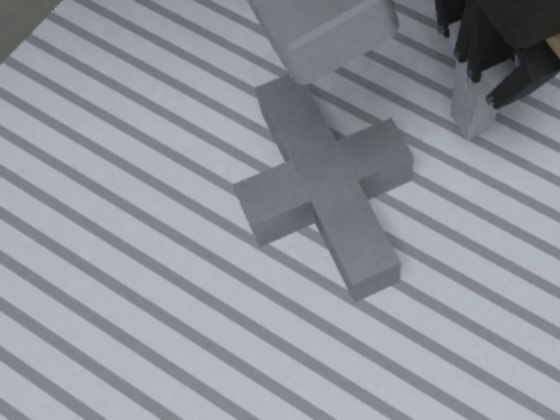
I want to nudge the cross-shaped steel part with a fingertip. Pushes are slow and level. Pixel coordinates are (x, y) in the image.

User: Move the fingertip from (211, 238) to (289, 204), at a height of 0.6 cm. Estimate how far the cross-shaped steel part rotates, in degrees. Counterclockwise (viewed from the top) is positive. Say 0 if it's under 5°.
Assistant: 0
